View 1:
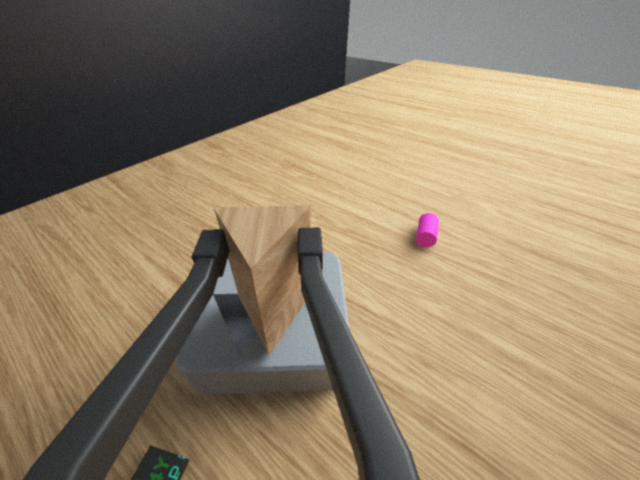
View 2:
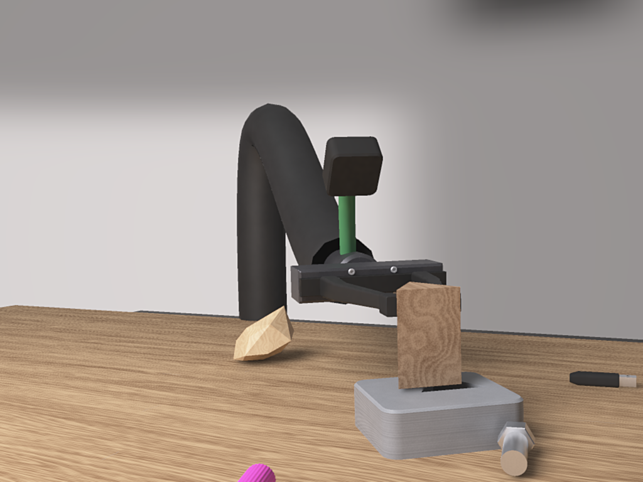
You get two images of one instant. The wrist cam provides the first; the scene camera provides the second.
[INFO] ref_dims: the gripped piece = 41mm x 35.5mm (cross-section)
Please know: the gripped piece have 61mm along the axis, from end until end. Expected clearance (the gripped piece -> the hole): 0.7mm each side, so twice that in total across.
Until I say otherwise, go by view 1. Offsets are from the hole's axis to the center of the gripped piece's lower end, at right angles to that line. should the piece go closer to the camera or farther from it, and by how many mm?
farther from the camera, 6.6 mm
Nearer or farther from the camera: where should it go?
farther
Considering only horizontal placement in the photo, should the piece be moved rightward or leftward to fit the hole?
It should be moved leftward.
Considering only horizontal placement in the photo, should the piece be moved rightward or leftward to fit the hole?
It should be moved leftward.
